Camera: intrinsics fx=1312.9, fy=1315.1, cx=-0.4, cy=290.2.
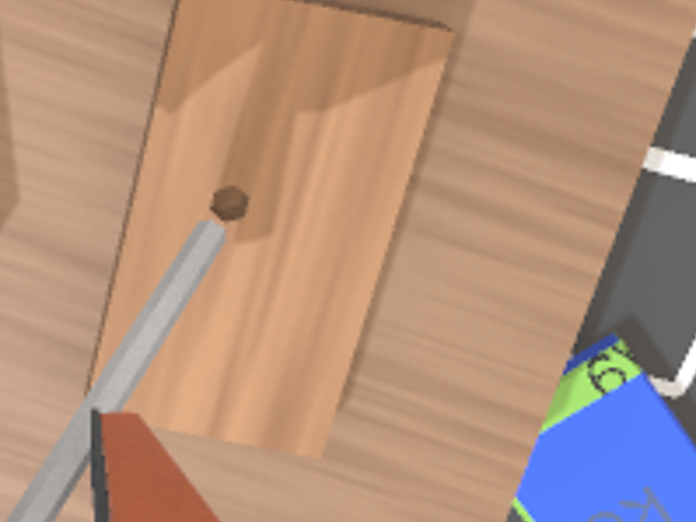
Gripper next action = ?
Swing the grasped Allen key's tail end 32° right and 16° toward the camera, pivoting on its tip. Roll it 11° clockwise, as seen from its tail end. Shift the grasped Allen key 2.5 mm right and 0.9 mm toward the camera. Then guide it straight in.
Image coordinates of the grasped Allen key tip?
[212, 230]
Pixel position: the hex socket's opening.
[229, 204]
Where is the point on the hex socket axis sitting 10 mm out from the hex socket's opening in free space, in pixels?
[239, 235]
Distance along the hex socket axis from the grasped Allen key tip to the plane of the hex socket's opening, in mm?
4.2 mm
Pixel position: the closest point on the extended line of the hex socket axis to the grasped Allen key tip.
[233, 216]
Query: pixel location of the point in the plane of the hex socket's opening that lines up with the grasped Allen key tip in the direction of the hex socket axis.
[209, 218]
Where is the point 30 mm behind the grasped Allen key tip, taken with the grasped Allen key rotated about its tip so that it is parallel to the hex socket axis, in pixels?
[242, 350]
